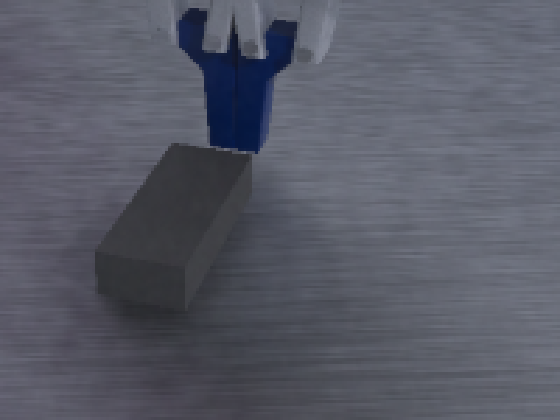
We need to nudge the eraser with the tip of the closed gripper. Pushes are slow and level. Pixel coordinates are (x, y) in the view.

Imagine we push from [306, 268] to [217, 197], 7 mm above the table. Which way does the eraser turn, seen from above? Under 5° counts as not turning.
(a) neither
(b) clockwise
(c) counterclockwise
c
